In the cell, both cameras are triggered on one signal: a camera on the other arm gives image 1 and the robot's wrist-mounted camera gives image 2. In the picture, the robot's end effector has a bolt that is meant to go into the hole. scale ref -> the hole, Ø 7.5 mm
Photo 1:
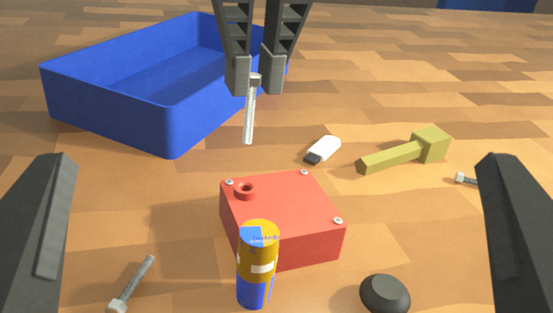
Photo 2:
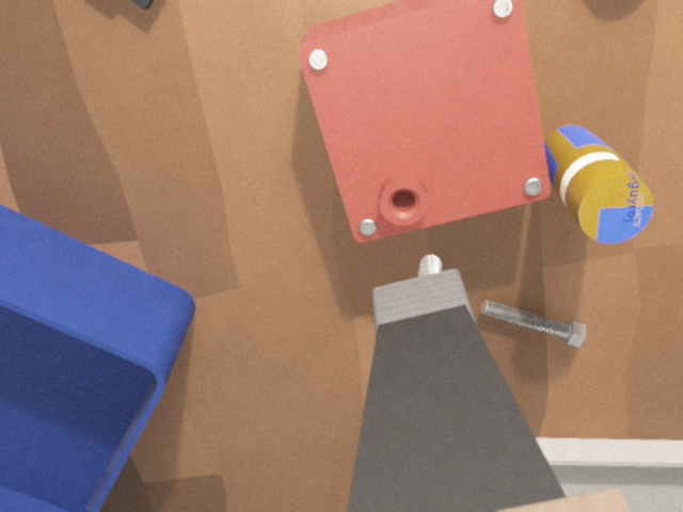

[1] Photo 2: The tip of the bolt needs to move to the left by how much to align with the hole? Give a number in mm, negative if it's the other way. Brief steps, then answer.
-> Tip at (430, 264), hole at (404, 203)
Gap along the axis ≈ 37.2 mm
Pushed straight in, it lands at (420, 208)
Its miss has a component of 15.6 px to the right
Scale that way ≈ 3.18 px/mm
Offset = 15.6 / 3.18 = 4.9 mm
=> 4.9
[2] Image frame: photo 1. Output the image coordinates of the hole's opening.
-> (245, 186)
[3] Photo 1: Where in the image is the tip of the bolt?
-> (246, 142)
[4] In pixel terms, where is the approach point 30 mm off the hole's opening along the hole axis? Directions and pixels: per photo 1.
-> (248, 148)
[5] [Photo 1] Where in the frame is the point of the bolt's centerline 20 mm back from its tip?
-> (249, 111)
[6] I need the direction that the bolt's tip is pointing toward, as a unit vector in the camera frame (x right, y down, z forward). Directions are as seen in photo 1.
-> [-0.11, 0.90, 0.43]
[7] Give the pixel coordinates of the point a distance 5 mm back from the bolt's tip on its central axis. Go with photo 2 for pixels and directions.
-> (430, 272)
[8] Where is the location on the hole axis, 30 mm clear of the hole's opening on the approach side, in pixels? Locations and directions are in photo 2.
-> (409, 246)
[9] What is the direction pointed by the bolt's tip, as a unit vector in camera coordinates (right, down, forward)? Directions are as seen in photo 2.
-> [0.15, -0.44, 0.88]
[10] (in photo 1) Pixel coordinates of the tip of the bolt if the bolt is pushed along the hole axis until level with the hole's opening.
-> (243, 191)
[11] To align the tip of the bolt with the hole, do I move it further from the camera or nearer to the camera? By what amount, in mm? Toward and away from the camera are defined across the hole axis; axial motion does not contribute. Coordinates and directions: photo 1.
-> 5.4 mm further
